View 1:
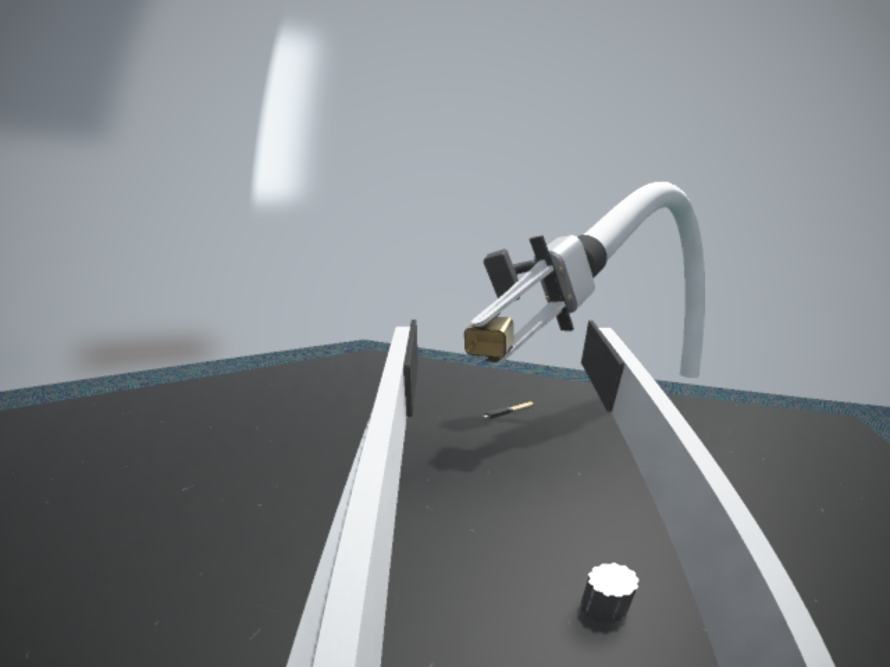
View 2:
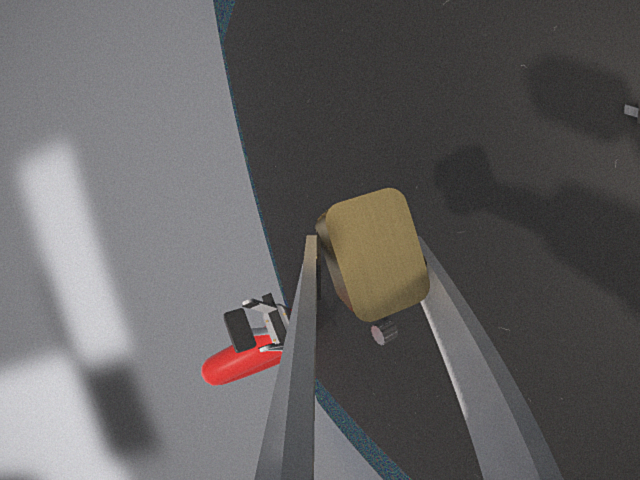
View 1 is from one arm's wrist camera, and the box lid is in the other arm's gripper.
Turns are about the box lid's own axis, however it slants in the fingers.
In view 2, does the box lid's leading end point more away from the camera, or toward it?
away
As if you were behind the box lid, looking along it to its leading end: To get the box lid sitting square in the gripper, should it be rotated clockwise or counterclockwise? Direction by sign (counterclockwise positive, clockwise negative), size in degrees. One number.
-18
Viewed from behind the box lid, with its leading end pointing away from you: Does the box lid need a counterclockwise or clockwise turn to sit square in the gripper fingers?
clockwise
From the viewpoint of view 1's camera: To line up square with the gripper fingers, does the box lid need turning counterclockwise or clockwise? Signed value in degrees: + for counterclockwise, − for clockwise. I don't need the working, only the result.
18
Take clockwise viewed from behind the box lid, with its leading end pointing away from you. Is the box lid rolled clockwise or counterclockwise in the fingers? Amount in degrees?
18° counterclockwise
